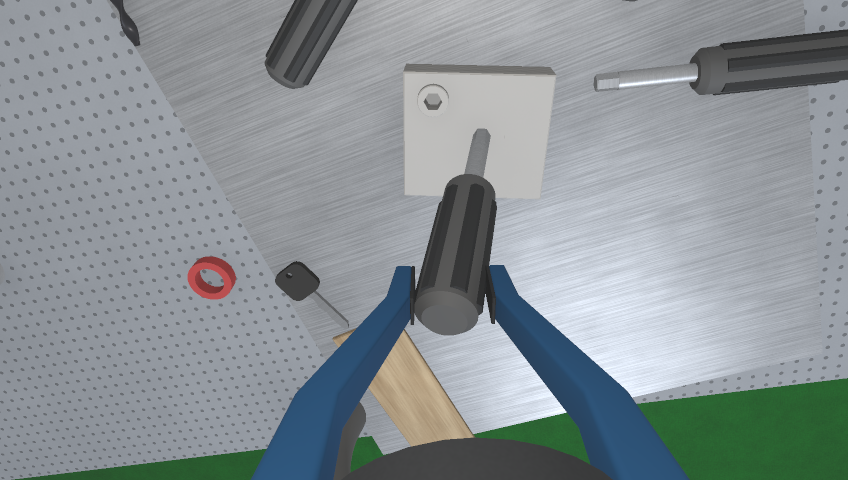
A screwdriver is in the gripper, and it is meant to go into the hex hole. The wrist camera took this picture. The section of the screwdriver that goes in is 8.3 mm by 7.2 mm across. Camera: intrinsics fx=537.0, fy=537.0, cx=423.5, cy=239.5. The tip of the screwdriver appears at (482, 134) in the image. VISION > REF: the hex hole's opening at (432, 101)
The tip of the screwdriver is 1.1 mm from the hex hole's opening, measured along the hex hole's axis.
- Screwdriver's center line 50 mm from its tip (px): (468, 199)
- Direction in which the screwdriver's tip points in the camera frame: [0.18, -0.66, 0.73]
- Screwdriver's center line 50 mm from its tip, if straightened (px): (488, 175)
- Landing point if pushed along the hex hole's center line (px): (481, 134)
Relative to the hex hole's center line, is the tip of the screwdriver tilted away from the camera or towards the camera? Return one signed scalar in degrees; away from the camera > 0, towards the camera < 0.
-13
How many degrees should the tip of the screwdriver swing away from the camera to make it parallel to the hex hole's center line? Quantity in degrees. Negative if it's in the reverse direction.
13
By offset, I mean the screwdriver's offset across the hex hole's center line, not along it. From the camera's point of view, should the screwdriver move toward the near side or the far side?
Toward the near side.
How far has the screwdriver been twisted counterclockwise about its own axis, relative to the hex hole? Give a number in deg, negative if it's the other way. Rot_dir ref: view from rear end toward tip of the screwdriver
2
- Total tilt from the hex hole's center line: 15 degrees
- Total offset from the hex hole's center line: 27.5 mm
